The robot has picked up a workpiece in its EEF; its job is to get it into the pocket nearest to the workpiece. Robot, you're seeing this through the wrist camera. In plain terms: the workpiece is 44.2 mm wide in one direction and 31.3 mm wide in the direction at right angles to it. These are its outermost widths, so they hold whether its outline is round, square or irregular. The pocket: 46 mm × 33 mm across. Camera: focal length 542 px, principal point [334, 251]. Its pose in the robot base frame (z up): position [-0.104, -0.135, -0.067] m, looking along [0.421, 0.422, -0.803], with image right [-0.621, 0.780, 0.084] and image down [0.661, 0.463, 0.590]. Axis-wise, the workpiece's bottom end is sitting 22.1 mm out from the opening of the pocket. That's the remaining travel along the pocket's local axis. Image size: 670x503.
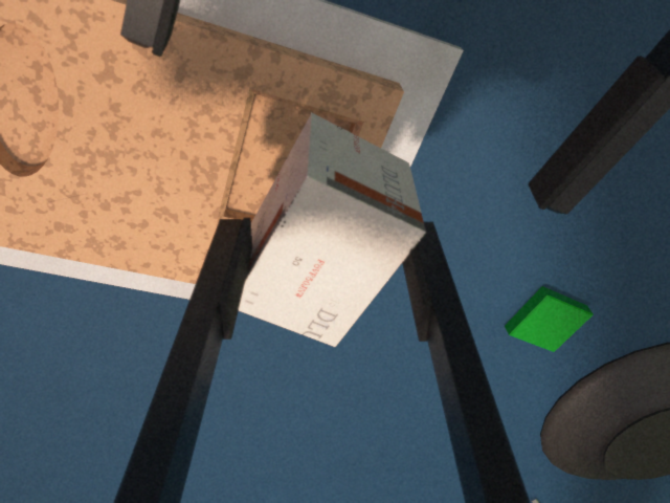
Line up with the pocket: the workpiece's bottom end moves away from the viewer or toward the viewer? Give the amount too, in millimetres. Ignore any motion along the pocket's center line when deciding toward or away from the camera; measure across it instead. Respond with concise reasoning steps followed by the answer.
Leading end at [324, 198], pocket at [286, 174]
Gap along the axis ≈ 22.1 mm
Pushed straight in, it lands at [319, 164]
Its miss has a component of 8.1 px toward the viewer
Scale that way ≈ 2.7 px/mm
Offset = 8.1 / 2.7 = 3.0 mm
Answer: 3.0 mm away
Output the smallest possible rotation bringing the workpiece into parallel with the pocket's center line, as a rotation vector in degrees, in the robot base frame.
[-3, -3, 0]
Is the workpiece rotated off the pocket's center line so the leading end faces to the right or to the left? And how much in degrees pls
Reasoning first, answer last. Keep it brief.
Leading end at [324, 198]
30 mm back along its center line: [323, 260]
If it were straight, that would be at [332, 258]
The difference has a component of 9.4 px to the left
At about 3.93 px/mm, that's 9.4 / 3.93 = 2.4 mm
Its rear end leans asin(2.4 / 30) = 5° that way, so its leading end points to the right
Answer: 5° right
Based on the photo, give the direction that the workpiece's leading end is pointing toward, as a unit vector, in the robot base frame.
[-0.06, 0.05, -1.00]
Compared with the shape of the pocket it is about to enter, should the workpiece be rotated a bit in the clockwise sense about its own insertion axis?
No
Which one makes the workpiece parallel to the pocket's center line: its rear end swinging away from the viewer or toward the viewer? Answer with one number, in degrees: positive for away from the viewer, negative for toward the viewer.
-1
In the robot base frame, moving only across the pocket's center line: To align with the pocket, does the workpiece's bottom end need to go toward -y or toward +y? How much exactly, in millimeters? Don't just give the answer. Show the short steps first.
Move to the right ≈ -11.3 mm, along [-0.65, 0.76, 0.00]
Move away from the viewer ≈ 3.0 mm, along [0.76, 0.65, 0.00]
y: -11.3 × 0.76 + 3.0 × 0.65 = -6.6 mm
Answer: 6.6 mm -y
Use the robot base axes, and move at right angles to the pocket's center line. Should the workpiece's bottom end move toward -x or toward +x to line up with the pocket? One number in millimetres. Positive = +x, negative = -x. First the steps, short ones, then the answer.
Move to the right ≈ -11.3 mm, along [-0.65, 0.76, 0.00]
Move away from the viewer ≈ 3.0 mm, along [0.76, 0.65, 0.00]
x: -11.3 × -0.65 + 3.0 × 0.76 = 9.6 mm
Answer: +9.6
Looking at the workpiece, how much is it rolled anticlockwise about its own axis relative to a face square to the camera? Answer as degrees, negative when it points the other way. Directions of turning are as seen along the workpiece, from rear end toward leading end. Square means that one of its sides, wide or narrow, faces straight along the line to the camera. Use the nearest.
-27
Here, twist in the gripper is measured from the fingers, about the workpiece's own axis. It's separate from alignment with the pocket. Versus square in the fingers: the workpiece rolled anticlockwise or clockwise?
Clockwise
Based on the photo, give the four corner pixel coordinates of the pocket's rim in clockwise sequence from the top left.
[254, 96], [356, 125], [313, 239], [223, 219]
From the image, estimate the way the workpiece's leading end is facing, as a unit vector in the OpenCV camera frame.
[-0.01, -0.60, 0.80]
